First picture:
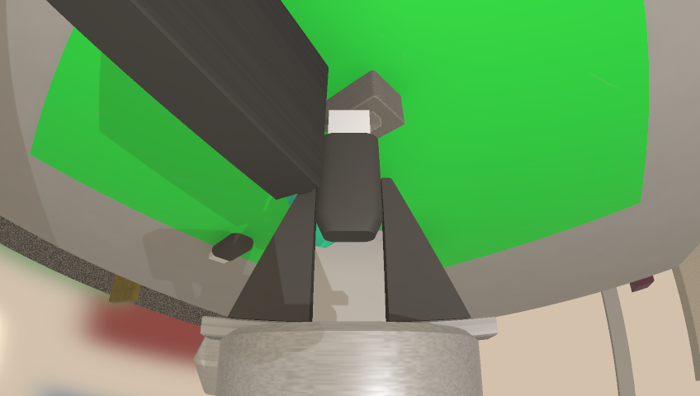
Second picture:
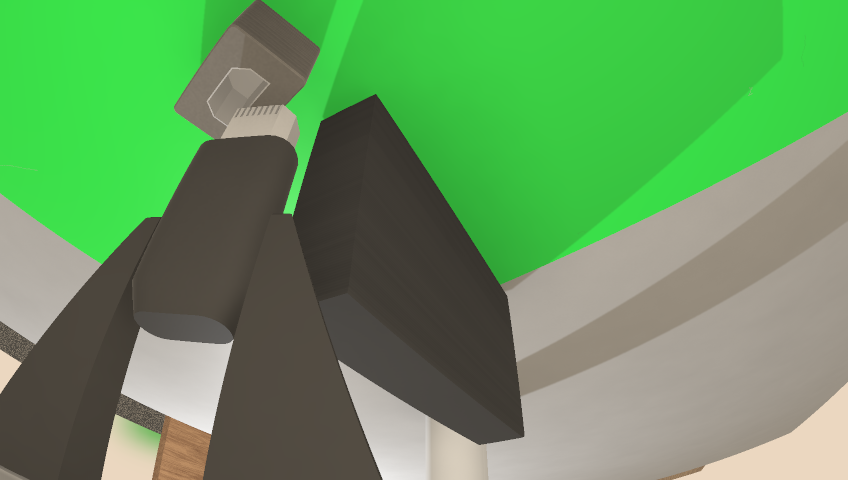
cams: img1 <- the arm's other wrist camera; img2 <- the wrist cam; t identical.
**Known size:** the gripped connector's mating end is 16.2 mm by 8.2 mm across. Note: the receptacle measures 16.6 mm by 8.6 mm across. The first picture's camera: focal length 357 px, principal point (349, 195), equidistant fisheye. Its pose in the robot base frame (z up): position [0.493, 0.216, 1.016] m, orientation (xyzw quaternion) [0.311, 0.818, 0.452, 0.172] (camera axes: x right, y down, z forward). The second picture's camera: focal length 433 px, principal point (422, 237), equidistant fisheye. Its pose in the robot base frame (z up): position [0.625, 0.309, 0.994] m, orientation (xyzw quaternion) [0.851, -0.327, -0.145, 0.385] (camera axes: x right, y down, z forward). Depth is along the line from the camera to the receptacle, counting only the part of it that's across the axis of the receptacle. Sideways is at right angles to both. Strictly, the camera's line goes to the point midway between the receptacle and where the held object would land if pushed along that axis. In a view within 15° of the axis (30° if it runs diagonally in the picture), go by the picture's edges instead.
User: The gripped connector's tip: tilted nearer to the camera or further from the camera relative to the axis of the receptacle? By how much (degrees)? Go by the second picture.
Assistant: 0°
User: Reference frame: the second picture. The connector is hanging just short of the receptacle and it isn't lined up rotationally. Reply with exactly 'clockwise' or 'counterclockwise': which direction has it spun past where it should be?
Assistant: clockwise
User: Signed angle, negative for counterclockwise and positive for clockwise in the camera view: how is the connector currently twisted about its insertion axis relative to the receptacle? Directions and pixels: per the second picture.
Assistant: 42°
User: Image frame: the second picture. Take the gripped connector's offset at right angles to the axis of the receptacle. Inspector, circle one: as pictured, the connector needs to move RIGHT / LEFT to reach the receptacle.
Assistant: Left
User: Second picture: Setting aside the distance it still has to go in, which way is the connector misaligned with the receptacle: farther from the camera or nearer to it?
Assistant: Farther
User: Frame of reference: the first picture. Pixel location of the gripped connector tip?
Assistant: (349, 116)
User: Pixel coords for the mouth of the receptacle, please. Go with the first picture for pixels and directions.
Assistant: (363, 126)
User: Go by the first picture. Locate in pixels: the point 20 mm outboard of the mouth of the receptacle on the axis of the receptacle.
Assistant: (365, 163)
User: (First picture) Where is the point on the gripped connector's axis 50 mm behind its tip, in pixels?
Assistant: (349, 224)
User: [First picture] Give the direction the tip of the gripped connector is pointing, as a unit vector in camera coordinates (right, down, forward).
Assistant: [0.00, -0.85, 0.53]
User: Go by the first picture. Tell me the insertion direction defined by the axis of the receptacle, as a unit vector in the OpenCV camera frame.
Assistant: [0.00, -0.85, 0.53]
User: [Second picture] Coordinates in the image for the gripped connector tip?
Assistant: (264, 120)
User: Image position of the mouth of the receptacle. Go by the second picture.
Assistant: (234, 96)
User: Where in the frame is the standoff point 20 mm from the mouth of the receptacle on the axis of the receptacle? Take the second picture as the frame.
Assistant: (202, 148)
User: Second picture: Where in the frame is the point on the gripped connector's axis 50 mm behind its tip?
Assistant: (189, 304)
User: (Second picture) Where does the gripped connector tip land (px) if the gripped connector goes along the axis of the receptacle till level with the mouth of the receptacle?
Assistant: (265, 118)
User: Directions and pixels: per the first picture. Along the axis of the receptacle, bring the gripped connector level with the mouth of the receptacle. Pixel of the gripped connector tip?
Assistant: (349, 115)
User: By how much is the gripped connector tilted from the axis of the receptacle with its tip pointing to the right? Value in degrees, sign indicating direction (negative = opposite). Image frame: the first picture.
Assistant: 0
